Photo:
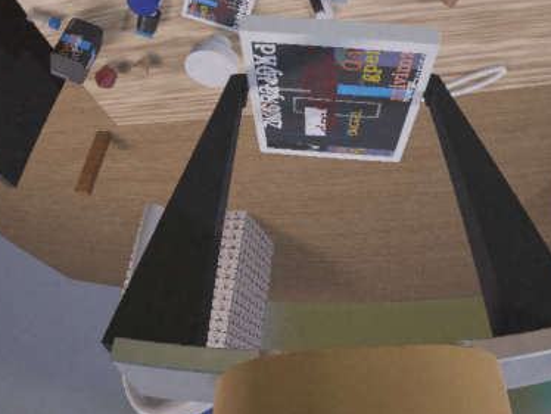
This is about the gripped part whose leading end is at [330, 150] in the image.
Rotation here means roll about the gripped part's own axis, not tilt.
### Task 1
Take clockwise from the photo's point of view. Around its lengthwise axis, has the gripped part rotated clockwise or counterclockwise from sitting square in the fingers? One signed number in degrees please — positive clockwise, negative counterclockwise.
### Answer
5.1
